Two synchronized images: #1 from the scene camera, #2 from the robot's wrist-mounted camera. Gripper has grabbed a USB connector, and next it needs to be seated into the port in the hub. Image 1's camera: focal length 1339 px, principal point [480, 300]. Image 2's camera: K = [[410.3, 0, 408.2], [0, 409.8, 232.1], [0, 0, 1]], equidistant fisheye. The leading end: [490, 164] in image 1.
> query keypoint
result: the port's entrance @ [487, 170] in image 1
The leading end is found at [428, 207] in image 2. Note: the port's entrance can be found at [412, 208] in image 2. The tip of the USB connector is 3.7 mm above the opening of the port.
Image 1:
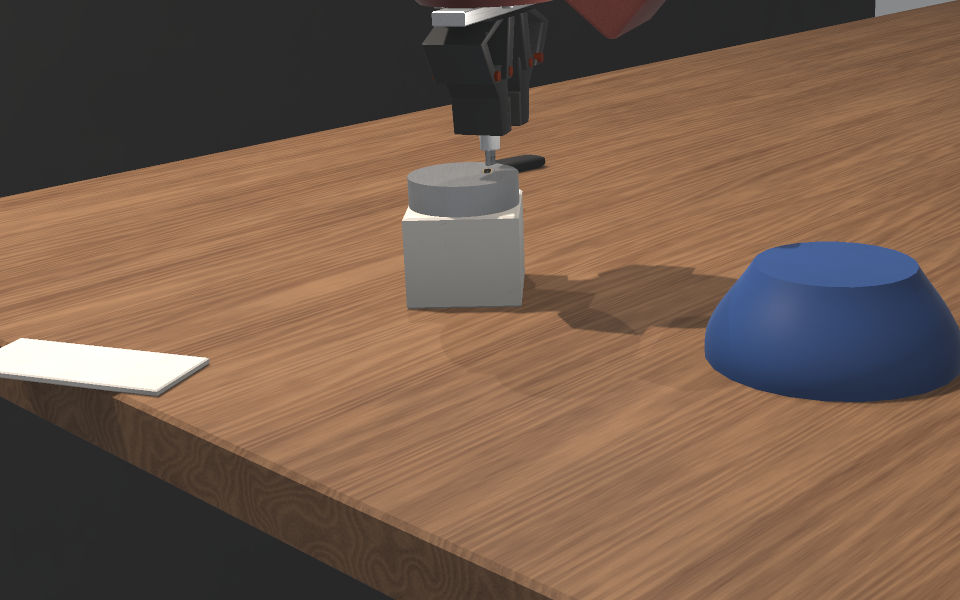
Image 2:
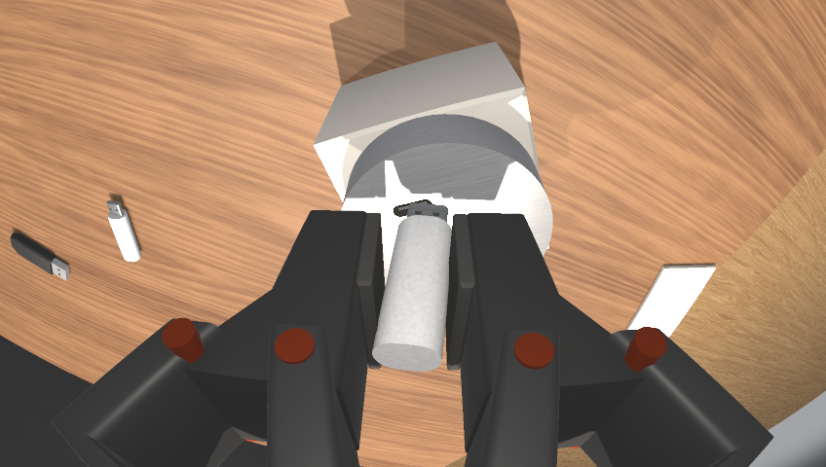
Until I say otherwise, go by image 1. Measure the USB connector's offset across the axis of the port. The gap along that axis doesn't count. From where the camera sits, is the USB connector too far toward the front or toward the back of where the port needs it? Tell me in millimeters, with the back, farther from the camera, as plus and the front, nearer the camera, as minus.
-4 mm
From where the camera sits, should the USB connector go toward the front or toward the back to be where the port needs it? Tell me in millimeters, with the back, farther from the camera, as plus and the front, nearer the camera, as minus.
+4 mm
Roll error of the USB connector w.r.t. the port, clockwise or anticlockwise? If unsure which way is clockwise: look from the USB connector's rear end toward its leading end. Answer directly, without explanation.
Clockwise
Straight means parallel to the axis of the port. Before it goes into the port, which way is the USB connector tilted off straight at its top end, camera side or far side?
Far side
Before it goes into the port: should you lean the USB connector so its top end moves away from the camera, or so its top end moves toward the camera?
toward
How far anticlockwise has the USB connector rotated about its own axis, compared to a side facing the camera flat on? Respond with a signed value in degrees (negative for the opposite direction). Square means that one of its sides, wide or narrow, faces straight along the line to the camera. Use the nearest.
-21.5
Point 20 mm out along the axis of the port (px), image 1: [485, 127]
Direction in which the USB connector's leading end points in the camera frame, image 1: [0.03, 0.98, 0.21]
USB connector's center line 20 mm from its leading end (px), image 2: [418, 280]
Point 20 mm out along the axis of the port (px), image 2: [410, 274]
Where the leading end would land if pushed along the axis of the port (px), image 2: [428, 197]
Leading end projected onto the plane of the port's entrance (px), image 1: [490, 172]
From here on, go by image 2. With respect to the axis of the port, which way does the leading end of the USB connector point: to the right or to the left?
Right
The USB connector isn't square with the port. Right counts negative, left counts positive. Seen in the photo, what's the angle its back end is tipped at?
5.7°
